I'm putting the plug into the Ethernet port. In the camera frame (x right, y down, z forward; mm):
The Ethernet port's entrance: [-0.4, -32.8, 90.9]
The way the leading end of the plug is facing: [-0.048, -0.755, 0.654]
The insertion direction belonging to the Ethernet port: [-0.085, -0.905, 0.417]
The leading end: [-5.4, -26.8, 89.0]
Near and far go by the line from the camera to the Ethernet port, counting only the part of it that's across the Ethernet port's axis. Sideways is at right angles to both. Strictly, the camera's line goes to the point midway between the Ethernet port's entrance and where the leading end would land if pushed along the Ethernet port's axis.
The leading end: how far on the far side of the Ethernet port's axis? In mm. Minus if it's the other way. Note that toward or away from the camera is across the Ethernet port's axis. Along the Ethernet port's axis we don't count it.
0.6

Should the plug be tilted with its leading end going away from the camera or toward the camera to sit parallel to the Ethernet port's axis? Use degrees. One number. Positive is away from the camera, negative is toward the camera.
-16

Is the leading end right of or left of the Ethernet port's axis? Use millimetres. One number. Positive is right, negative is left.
-5.5

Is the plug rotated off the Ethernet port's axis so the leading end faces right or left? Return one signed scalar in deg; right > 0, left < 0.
1
